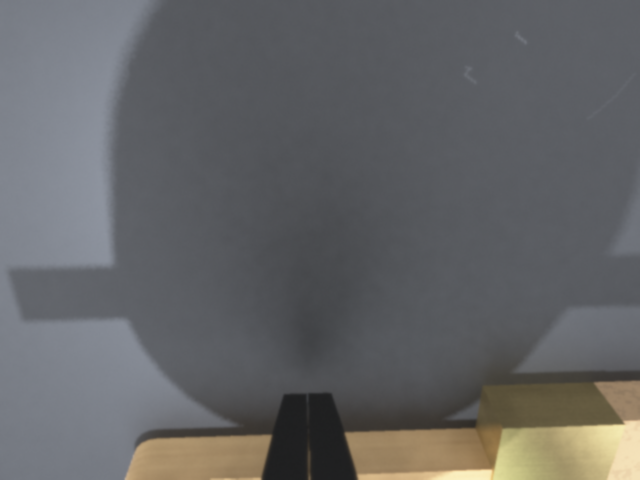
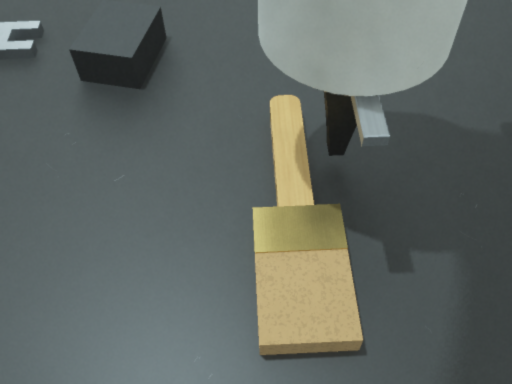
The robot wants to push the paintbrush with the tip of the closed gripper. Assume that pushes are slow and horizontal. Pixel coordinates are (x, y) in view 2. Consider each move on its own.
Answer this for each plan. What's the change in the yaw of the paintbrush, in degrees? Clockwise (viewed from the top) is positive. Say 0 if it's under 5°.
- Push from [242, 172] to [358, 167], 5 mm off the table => 36
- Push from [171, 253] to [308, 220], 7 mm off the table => 0
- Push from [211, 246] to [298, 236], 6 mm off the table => -6
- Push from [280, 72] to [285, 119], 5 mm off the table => 0
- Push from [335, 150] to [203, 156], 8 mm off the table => -39
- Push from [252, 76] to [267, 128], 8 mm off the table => 0
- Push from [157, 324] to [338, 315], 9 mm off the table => -24
